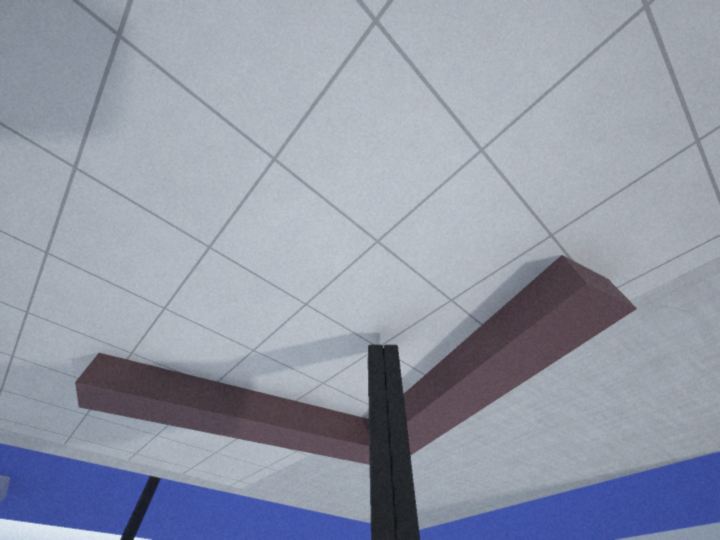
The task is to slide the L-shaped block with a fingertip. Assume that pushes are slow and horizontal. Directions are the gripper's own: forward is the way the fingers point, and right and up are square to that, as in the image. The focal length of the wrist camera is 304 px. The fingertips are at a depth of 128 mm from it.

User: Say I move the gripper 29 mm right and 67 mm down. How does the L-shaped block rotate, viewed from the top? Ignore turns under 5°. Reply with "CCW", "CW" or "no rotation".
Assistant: CW

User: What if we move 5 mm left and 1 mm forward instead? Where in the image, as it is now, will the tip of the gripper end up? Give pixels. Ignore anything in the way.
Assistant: (370, 350)
